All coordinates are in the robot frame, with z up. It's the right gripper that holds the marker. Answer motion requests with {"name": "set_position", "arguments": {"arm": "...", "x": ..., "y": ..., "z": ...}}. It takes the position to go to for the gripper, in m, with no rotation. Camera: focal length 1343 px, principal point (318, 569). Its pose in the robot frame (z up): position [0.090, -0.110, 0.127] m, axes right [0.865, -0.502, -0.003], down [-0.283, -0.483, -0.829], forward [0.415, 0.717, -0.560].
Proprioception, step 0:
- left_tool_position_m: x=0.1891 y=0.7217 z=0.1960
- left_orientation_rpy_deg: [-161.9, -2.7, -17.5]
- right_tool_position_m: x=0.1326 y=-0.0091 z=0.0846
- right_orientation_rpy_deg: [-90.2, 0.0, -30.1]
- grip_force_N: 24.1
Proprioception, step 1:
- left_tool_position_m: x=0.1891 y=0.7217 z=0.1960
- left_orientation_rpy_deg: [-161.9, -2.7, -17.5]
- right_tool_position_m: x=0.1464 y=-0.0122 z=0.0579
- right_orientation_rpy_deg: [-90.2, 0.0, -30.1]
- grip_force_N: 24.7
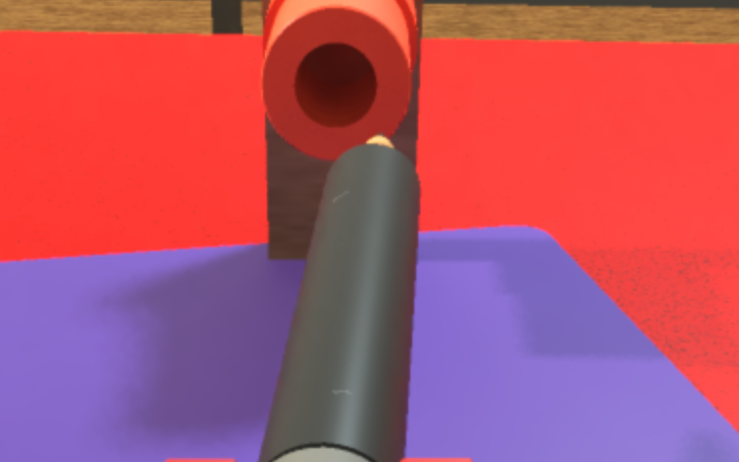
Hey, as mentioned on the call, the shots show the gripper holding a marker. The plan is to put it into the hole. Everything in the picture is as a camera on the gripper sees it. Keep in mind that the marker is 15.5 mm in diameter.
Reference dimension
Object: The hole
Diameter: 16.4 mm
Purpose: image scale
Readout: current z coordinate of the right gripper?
0.0579 m
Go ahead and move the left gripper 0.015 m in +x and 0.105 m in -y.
{"name": "set_position", "arguments": {"arm": "left", "x": 0.2041, "y": 0.6167, "z": 0.1960}}
